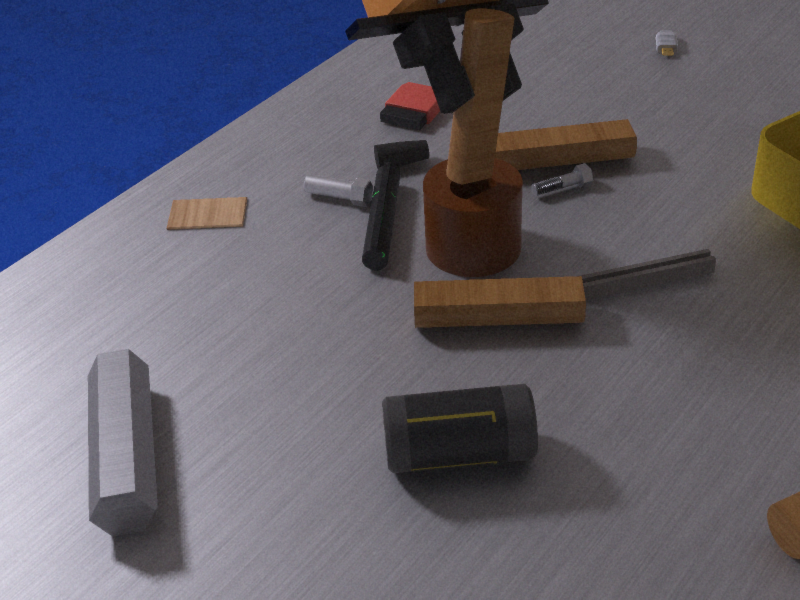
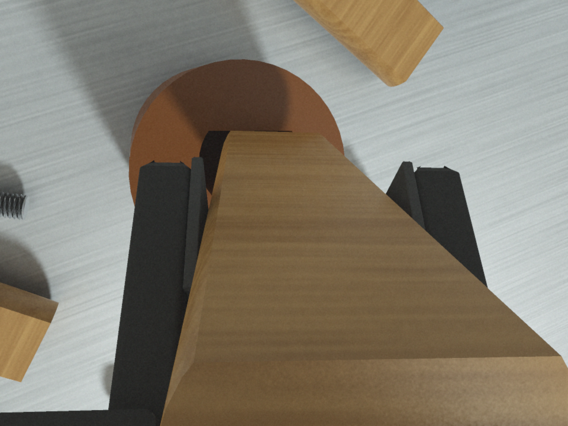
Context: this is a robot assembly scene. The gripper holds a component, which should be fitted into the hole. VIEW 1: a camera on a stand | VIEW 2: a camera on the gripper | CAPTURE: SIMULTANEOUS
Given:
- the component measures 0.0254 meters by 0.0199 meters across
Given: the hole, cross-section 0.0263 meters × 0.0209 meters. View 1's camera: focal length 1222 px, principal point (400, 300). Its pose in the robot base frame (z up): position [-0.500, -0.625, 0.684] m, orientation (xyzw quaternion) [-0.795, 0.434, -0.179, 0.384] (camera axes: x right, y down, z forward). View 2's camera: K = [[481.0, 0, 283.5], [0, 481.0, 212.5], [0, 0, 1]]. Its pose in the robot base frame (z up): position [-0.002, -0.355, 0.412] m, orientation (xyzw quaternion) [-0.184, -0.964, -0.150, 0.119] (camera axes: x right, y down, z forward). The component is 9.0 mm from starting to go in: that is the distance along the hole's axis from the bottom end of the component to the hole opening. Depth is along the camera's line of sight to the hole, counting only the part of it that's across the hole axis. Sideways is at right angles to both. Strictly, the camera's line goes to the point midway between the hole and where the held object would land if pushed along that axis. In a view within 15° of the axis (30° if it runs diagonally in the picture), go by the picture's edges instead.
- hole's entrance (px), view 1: (473, 186)
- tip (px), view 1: (469, 175)
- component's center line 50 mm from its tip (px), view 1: (480, 90)
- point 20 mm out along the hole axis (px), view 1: (473, 156)
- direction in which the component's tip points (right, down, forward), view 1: [-0.09, 0.86, 0.51]
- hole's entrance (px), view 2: (251, 161)
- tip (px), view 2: (274, 162)
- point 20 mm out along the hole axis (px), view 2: (271, 175)
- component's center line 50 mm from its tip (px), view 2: (297, 234)
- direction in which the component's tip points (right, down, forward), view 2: [-0.08, -0.30, 0.95]
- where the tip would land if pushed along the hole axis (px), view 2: (265, 157)
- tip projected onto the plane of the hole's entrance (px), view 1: (469, 189)
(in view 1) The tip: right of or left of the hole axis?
left
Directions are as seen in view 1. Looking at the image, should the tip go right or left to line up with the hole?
right
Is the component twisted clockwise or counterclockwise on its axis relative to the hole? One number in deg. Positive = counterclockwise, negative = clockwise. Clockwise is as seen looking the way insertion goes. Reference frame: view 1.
0
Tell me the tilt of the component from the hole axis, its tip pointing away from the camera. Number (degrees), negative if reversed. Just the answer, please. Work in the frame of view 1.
-9
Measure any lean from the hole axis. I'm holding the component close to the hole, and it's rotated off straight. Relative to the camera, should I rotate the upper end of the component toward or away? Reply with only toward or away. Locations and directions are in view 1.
toward
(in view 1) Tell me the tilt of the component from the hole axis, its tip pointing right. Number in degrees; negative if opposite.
-8
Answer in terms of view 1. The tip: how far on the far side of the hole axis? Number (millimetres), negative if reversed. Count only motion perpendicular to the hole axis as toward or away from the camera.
-3.0
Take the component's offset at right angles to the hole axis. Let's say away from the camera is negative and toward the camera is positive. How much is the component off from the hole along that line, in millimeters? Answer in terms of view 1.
+3.0 mm
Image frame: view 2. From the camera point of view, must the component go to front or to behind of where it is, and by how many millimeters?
To front, 2.6 mm
